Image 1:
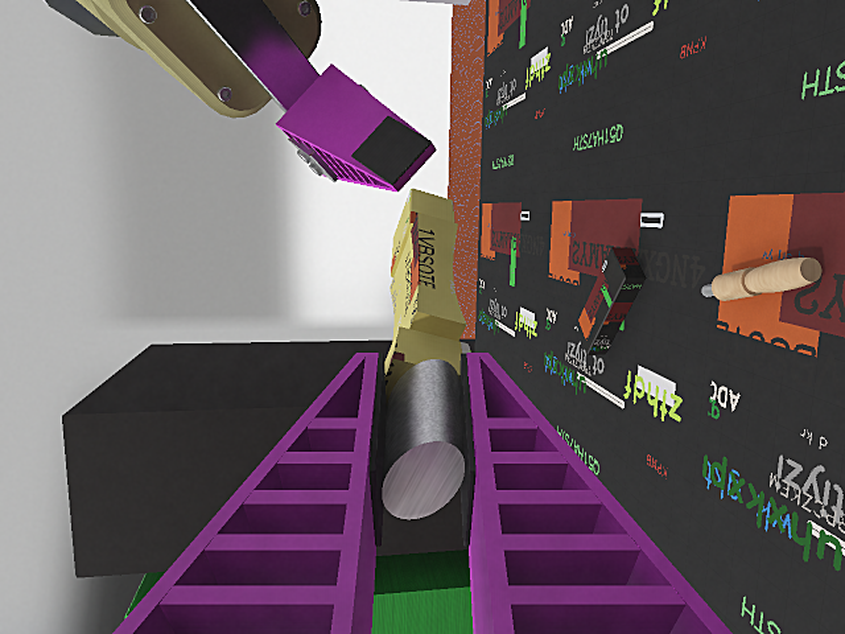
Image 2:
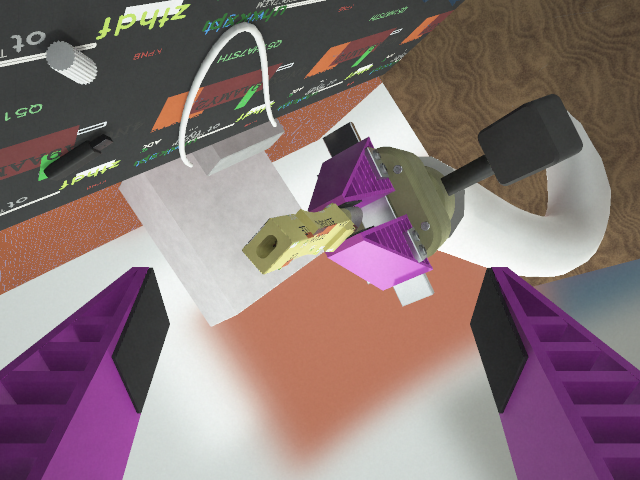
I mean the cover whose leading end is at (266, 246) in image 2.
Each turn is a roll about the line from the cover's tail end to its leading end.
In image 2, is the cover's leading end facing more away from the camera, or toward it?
toward
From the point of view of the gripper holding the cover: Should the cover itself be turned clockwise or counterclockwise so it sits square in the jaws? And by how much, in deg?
counterclockwise, 18 deg
